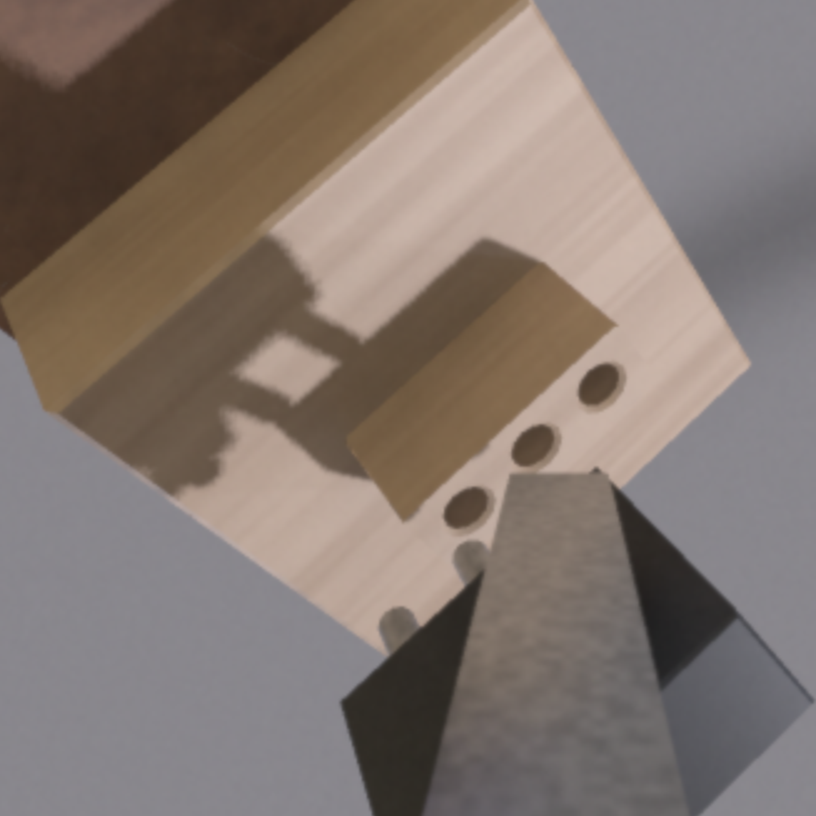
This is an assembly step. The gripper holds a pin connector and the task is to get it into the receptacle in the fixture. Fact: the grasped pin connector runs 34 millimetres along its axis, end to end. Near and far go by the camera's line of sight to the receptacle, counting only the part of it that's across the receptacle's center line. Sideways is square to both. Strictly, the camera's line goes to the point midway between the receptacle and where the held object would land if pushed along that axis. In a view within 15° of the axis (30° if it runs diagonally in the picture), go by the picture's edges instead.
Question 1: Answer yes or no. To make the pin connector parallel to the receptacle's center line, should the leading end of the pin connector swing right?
No

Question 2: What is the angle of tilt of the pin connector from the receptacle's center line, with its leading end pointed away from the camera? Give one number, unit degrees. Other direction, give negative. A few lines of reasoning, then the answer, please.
If it were straight, the pin connector would be seen about 50° from end-on
It's seen about 30° from end-on
Its back end leans 50 - 30 = 20° toward the camera, so its leading end points away from the camera
Answer: +20

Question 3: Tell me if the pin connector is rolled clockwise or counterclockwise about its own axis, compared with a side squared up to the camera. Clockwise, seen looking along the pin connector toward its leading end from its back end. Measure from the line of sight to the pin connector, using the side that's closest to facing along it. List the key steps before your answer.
Across its leading end, its midline runs from (383, 636) to (555, 479)
Square to the camera, that would run from (370, 620) to (566, 496)
So it's rolled about 12° counterclockwise
Answer: Counterclockwise

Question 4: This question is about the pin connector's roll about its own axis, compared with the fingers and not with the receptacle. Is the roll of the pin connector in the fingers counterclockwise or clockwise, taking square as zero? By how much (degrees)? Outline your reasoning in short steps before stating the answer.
Across its leading end, its midline runs from (383, 636) to (555, 479)
Square in the fingers, that would run from (358, 591) to (576, 525)
So it's rolled about 29° counterclockwise
Answer: Counterclockwise, 29 degrees

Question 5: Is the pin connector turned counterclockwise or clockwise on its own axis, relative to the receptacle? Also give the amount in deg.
0 degrees
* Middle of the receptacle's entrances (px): (535, 448)
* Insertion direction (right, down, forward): [-0.53, -0.44, 0.73]
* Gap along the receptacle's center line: 5.9 mm
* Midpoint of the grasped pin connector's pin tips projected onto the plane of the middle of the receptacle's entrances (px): (438, 515)
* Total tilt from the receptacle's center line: 21 degrees
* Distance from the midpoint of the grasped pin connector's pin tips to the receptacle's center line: 10.2 mm
